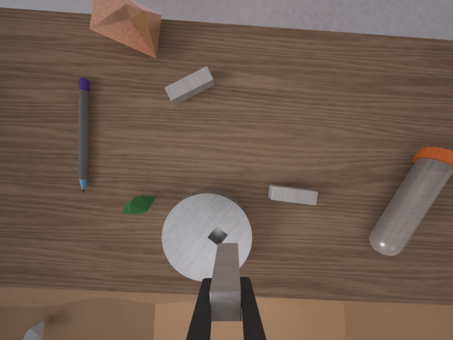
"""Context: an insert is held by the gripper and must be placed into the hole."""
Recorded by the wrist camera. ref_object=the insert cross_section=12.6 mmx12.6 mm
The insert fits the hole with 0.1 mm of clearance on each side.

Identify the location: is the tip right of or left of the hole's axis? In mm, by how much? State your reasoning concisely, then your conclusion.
Tip at (228, 252), hole at (217, 236)
Gap along the axis ≈ 42.6 mm
Pushed straight in, it lands at (226, 227)
Its miss has a component of 9.1 px right
Scale that way ≈ 1.14 px/mm
Offset = 9.1 / 1.14 = 8.0 mm
Answer: 8.0 mm right
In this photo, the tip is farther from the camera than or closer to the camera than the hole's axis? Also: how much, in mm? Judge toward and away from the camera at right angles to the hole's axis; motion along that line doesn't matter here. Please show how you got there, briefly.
Tip at (228, 252), hole at (217, 236)
Gap along the axis ≈ 42.6 mm
Pushed straight in, it lands at (226, 227)
Its miss has a component of 9.2 px closer to the camera
Scale that way ≈ 1.12 px/mm
Offset = 9.2 / 1.12 = 8.2 mm
Answer: 8.2 mm closer
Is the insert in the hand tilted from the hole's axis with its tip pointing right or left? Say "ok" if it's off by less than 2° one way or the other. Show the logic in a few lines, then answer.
Tip at (228, 252)
30 mm back along its center line: (226, 285)
If it were straight, that would be at (229, 285)
The difference has a component of 3.3 px left
At about 2.14 px/mm, that's 3.3 / 2.14 = 1.5 mm
Its back end leans asin(1.5 / 30) = 3° that way, so its tip points right
Answer: right
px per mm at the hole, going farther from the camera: 1.1
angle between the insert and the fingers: 12°
